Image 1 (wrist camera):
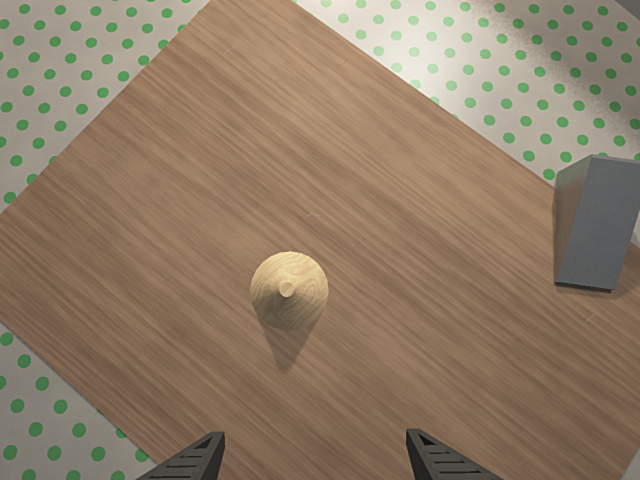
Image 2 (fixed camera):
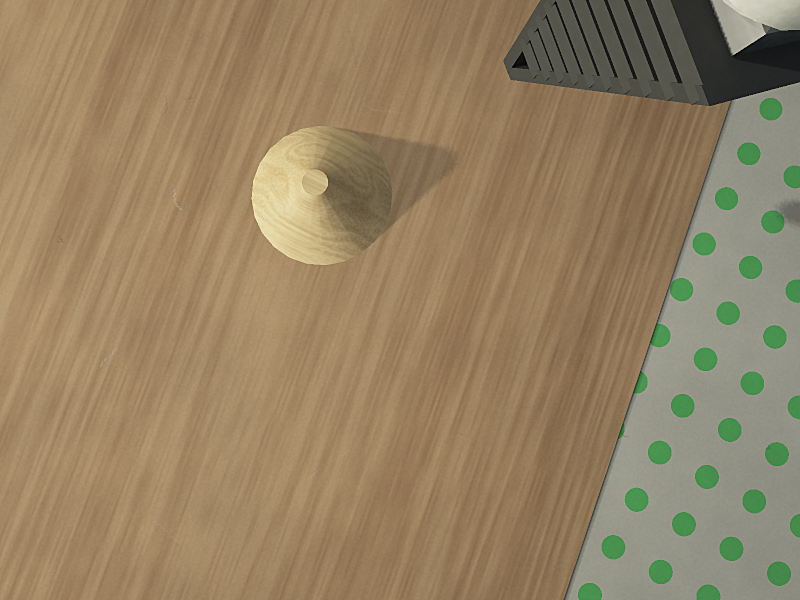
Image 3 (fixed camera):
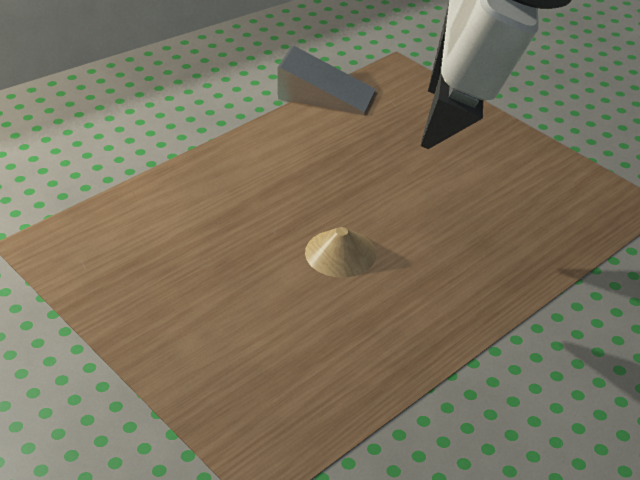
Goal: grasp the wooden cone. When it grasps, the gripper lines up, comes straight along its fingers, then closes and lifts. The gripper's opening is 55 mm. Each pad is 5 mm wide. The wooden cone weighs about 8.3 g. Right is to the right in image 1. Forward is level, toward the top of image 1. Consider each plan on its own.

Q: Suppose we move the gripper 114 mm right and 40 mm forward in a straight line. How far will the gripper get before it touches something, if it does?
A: All the way

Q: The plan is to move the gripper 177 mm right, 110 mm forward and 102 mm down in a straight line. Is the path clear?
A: No.

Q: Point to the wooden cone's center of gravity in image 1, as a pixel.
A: (288, 290)
